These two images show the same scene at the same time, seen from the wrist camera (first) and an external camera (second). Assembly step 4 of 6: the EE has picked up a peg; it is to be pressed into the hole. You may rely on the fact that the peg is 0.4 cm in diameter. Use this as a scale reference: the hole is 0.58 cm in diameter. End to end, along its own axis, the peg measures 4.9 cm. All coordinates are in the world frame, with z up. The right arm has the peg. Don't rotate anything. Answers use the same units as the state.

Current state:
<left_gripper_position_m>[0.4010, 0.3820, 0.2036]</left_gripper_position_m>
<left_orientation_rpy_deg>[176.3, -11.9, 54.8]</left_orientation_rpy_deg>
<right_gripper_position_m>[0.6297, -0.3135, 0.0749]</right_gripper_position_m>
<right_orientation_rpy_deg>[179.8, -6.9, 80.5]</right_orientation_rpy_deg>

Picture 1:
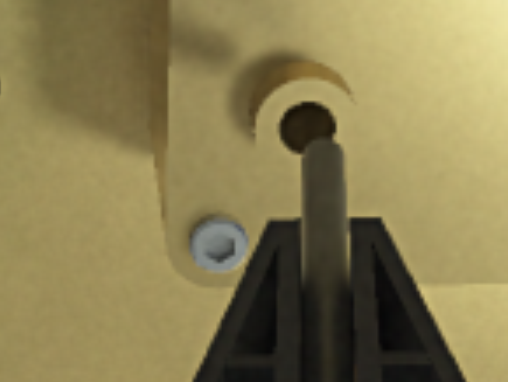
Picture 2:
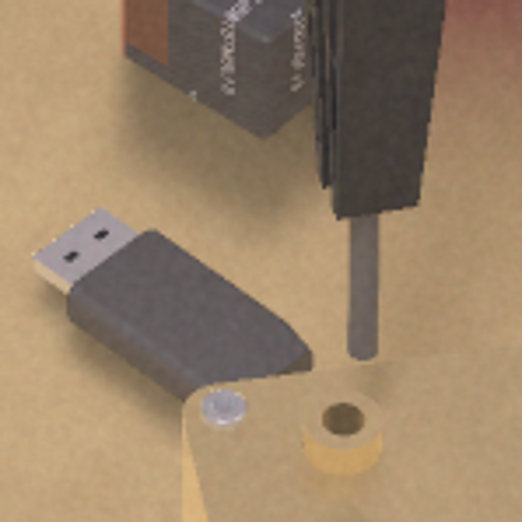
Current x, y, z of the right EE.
[0.6297, -0.3135, 0.0749]
